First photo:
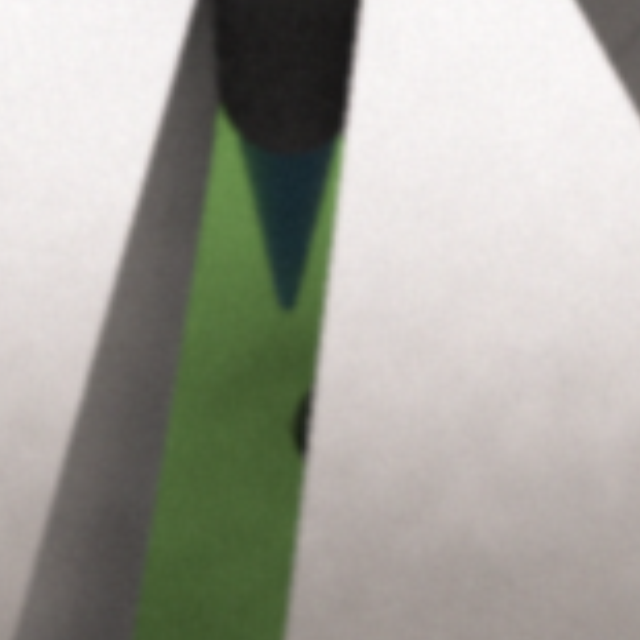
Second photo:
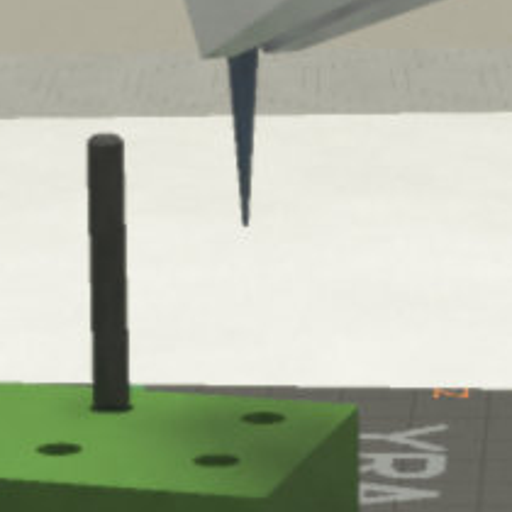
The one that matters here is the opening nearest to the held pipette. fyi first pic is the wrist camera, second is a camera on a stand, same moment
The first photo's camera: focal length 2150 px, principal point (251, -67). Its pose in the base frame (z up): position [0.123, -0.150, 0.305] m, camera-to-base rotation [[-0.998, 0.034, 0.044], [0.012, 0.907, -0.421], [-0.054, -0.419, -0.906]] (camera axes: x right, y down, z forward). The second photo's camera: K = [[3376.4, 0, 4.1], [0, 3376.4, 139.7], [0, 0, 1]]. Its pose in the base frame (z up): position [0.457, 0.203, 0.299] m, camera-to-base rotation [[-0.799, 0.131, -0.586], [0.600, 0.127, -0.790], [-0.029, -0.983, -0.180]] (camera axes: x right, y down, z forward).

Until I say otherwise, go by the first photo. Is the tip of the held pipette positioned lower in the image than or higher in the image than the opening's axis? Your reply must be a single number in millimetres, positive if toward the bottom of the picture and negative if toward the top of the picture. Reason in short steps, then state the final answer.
Leading end at (287, 303), opening at (344, 427)
Gap along the axis ≈ 30.6 mm
Pushed straight in, it lands at (305, 424)
Its miss has a component of 4.4 px toward the top of the picture
Scale that way ≈ 15.03 px/mm
Offset = 4.4 / 15.03 = 0.3 mm
Answer: -0.3

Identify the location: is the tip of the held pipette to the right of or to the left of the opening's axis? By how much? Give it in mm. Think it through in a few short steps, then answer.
Leading end at (287, 303), opening at (344, 427)
Gap along the axis ≈ 30.6 mm
Pushed straight in, it lands at (305, 424)
Its miss has a component of 39.2 px to the left
Scale that way ≈ 14.97 px/mm
Offset = 39.2 / 14.97 = 2.6 mm
Answer: 2.6 mm left

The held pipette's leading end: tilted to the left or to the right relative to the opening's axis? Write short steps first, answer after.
Leading end at (287, 303)
30 mm back along its center line: (288, 77)
If it were straight, that would be at (258, 111)
The difference has a component of 29.7 px to the right
At about 24.11 px/mm, that's 29.7 / 24.11 = 1.2 mm
Its back end leans asin(1.2 / 30) = 2° that way, so its leading end points to the left
Answer: left

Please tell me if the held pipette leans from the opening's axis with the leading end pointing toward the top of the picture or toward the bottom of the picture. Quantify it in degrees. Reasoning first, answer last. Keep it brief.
Leading end at (287, 303)
30 mm back along its center line: (288, 77)
If it were straight, that would be at (258, 111)
The difference has a component of 33.9 px toward the top of the picture
At about 22.65 px/mm, that's 33.9 / 22.65 = 1.5 mm
Its back end leans asin(1.5 / 30) = 3° that way, so its leading end points toward the bottom of the picture
Answer: 3° down

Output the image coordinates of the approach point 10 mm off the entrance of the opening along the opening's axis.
(342, 394)

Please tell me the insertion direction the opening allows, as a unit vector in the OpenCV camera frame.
[0.05, 0.42, 0.91]

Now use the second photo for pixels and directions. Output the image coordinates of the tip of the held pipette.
(245, 226)

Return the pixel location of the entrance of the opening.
(263, 418)

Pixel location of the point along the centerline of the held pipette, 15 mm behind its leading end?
(243, 129)

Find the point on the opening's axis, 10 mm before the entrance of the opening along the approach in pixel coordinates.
(262, 355)

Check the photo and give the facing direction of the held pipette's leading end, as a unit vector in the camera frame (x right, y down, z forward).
[0.03, 0.99, 0.12]

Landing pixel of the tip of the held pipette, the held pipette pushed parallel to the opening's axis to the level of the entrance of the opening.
(248, 420)

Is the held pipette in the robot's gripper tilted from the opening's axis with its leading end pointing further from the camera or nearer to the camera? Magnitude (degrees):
4° nearer

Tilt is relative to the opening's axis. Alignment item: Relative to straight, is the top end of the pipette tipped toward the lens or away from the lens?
The top end is tipped 4° away from the lens.
